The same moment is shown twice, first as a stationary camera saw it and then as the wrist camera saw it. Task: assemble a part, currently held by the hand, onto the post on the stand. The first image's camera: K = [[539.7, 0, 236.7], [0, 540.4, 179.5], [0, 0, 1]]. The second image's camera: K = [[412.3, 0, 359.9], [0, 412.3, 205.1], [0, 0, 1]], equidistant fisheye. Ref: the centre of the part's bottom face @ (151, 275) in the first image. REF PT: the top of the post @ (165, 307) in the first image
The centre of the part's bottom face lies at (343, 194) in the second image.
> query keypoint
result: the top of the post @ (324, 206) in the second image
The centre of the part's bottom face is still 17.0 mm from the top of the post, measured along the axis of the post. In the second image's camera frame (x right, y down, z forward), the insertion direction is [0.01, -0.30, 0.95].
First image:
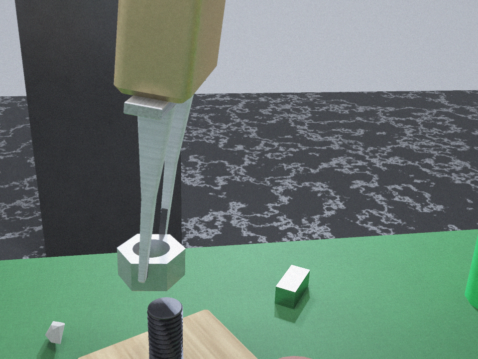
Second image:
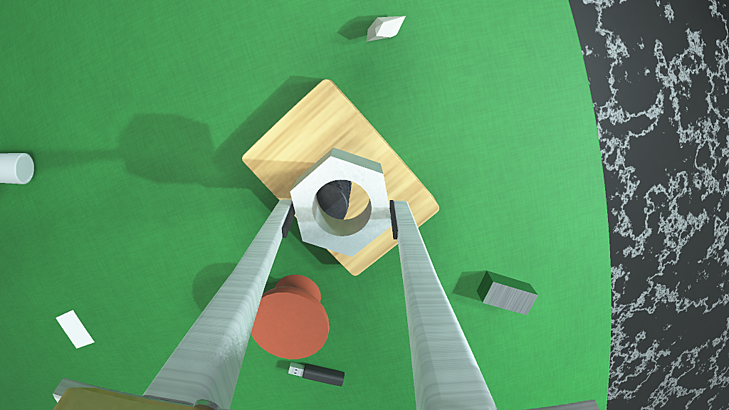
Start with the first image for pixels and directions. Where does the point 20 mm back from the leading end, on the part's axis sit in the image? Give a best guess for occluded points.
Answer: (151, 248)
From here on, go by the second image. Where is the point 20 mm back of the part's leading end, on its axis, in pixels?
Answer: (341, 208)
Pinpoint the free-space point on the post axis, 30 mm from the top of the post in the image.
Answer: (318, 227)
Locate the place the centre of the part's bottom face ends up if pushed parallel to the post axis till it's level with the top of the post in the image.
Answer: (345, 185)
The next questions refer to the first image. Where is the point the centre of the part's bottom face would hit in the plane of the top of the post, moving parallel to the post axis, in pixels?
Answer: (152, 296)
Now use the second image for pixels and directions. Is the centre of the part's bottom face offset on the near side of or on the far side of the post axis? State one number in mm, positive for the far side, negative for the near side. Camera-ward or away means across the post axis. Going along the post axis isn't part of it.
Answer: -14
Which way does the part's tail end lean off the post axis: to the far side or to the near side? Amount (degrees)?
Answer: 0°
